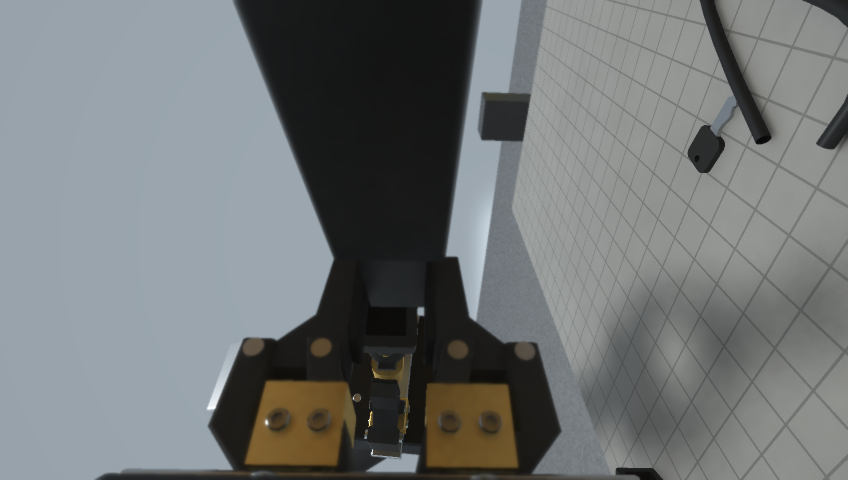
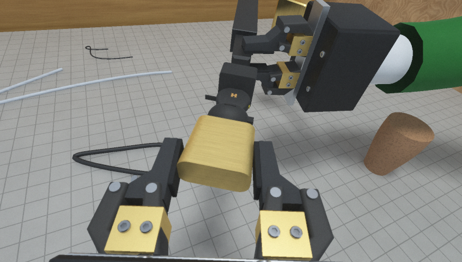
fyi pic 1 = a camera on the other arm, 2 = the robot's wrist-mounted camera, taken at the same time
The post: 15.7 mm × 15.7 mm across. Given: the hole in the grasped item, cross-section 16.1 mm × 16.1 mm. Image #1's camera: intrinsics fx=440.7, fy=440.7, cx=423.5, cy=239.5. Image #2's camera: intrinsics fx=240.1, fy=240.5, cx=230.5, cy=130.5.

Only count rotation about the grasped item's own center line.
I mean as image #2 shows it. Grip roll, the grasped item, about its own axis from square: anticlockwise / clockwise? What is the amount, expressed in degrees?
clockwise, 5 degrees
